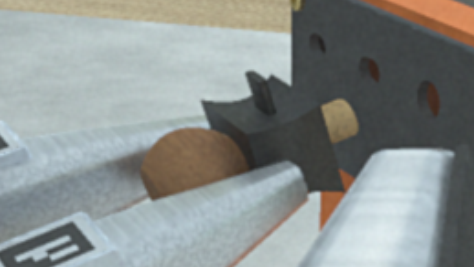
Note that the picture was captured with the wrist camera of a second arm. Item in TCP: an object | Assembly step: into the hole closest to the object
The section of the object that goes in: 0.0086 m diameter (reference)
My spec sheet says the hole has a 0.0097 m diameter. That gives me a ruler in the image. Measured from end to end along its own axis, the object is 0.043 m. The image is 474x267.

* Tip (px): (348,116)
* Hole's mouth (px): (428,100)
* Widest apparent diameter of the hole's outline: 40 px
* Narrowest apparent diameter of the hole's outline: 22 px
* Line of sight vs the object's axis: 70 deg
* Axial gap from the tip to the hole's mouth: 21 mm
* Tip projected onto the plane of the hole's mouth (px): (428,105)

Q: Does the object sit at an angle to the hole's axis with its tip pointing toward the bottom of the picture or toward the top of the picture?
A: Up

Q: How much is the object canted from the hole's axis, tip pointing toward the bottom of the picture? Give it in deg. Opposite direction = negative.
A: -14

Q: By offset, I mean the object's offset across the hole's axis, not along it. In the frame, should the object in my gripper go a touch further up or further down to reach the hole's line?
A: up

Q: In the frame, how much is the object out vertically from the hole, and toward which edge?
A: 1 mm, toward the bottom edge

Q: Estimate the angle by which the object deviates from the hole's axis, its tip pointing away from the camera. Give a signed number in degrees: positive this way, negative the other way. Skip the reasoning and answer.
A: -8

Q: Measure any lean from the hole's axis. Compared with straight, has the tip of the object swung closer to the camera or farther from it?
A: closer
